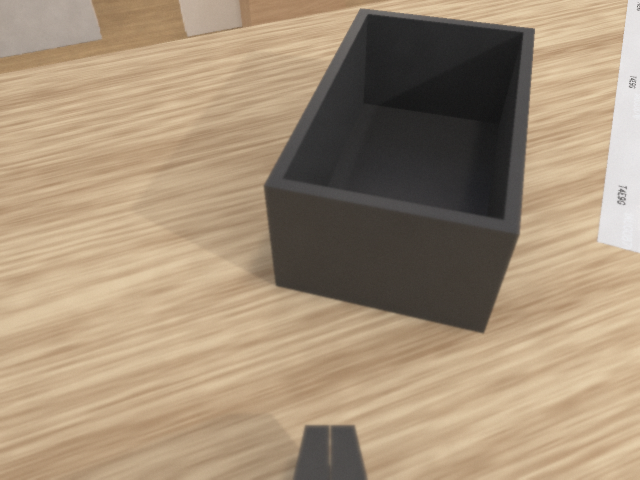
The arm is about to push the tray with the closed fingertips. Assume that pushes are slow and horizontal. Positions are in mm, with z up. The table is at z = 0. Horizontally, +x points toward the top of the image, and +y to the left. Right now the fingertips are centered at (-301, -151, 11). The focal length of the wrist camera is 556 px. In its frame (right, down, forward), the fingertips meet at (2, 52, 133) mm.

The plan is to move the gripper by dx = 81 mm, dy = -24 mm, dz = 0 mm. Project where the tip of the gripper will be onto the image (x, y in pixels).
(398, 217)

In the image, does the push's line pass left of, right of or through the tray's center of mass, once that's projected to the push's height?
Through it

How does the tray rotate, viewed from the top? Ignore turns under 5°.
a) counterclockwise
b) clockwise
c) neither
c
